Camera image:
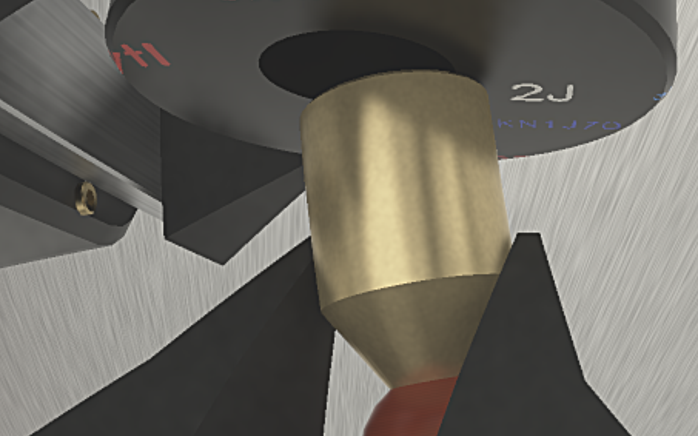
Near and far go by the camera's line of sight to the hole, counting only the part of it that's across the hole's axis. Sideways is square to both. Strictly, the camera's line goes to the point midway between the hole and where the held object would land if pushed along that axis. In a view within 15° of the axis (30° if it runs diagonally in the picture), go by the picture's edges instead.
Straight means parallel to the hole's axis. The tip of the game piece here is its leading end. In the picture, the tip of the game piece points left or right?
left

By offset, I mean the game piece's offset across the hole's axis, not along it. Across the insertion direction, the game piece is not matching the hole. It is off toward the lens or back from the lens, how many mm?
Back from the lens, 2 mm.

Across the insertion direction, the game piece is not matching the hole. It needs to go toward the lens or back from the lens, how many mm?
Toward the lens, 2 mm.

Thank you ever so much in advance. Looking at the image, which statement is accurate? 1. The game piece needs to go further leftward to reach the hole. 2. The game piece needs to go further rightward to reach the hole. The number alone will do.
1
